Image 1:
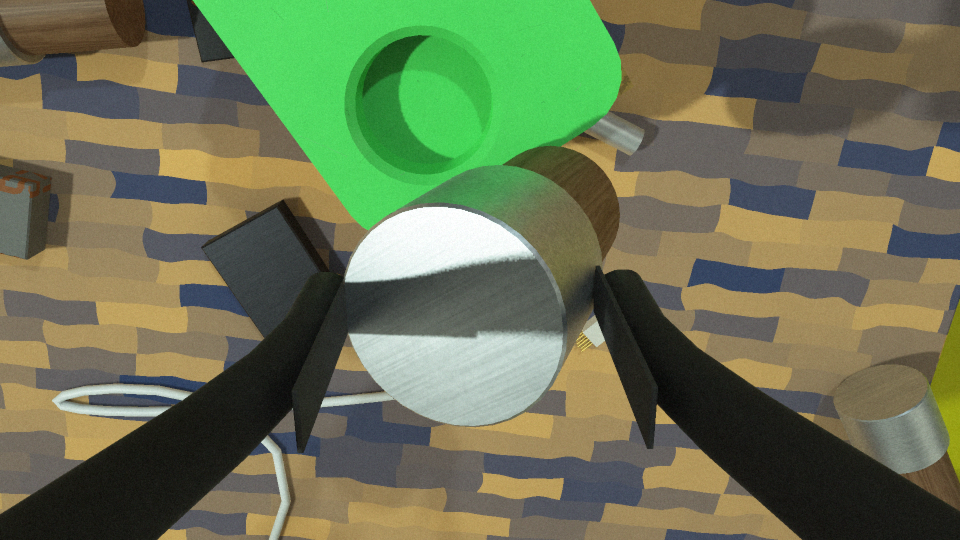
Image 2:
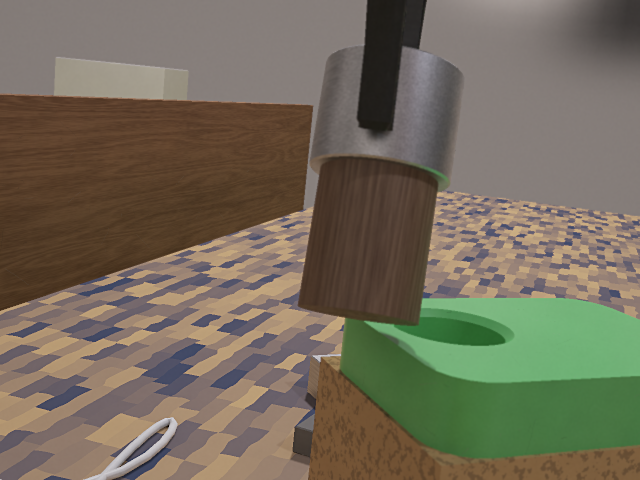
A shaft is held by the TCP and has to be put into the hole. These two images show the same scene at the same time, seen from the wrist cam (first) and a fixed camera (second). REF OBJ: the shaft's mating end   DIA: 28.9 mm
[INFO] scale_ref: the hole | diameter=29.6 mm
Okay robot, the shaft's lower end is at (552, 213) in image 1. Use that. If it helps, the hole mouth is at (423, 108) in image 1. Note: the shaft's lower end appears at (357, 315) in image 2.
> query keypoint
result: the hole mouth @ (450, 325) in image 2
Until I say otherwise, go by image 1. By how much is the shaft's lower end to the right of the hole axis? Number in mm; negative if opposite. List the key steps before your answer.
Tip at (552, 213), hole at (423, 108)
Gap along the axis ≈ 6.5 mm
Pushed straight in, it lands at (549, 205)
Its miss has a component of 125.8 px right
Scale that way ≈ 4.6 px/mm
Offset = 125.8 / 4.6 = 27.3 mm
=> 27.3
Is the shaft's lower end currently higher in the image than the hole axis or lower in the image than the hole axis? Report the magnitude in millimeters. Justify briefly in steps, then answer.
Tip at (552, 213), hole at (423, 108)
Gap along the axis ≈ 6.5 mm
Pushed straight in, it lands at (549, 205)
Its miss has a component of 97.3 px toward the bottom of the picture
Scale that way ≈ 4.55 px/mm
Offset = 97.3 / 4.55 = 21.4 mm
=> 21.4 mm lower
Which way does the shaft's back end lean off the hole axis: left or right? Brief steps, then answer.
Tip at (552, 213)
50 mm back along its center line: (473, 294)
If it were straight, that would be at (585, 300)
The difference has a component of 109.7 px left
At about 6.5 px/mm, that's 109.7 / 6.5 = 16.9 mm
Its back end leans asin(16.9 / 50) = 20° that way, so its tip points right
=> Left
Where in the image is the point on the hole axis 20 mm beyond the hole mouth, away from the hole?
(417, 122)
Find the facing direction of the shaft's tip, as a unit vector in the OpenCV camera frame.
[0.32, -0.31, 0.89]
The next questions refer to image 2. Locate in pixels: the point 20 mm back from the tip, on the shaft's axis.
(370, 233)
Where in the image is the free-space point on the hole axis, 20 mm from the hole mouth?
(459, 252)
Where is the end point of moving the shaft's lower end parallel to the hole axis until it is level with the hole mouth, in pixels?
(354, 342)
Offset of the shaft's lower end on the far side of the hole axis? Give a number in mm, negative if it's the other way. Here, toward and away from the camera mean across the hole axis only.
-25.9
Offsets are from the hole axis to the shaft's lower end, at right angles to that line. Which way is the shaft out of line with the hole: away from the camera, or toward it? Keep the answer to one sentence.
It is out of line toward the camera.
